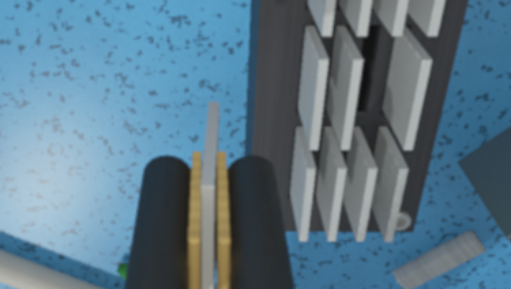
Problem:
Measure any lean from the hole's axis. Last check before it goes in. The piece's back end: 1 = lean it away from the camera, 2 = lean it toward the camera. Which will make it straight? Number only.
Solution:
1
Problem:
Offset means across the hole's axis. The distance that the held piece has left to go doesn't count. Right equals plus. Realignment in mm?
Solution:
38.6 mm
